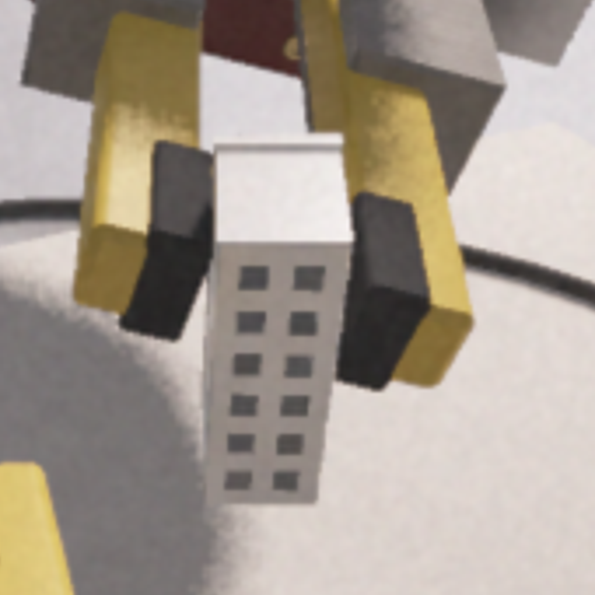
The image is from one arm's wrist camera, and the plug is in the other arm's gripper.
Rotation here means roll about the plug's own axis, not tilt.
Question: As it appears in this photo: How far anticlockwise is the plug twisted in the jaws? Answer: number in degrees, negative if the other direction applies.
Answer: +16
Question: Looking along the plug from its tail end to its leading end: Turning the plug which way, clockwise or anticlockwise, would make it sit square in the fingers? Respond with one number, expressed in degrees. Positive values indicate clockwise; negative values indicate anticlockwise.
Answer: -16
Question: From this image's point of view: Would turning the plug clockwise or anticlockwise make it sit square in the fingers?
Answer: Clockwise
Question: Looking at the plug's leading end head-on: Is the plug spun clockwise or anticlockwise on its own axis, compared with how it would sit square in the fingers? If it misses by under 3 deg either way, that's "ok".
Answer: Anticlockwise
